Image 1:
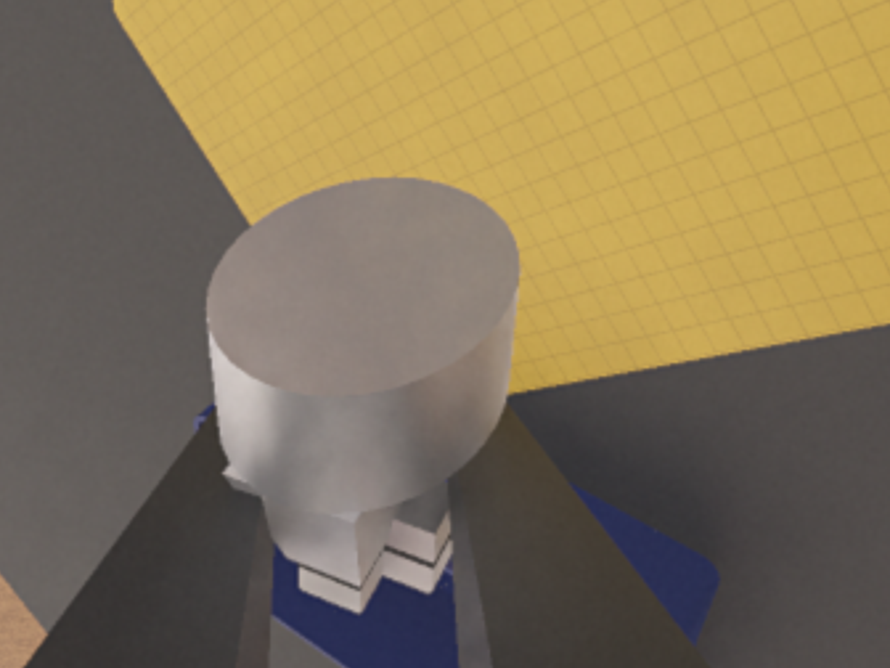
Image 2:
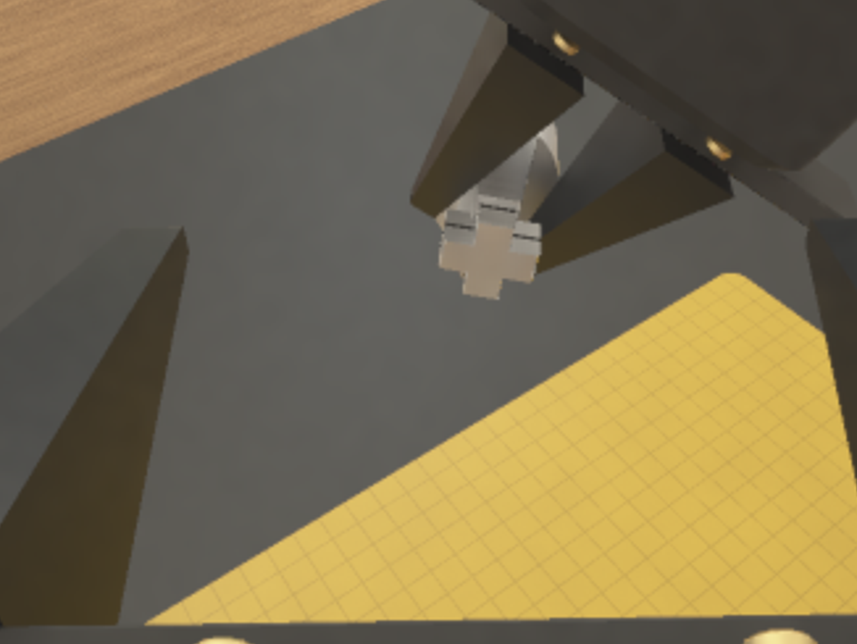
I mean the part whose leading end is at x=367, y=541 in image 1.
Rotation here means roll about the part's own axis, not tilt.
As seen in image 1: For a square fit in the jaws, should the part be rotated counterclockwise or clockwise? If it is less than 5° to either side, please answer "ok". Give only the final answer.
Counterclockwise
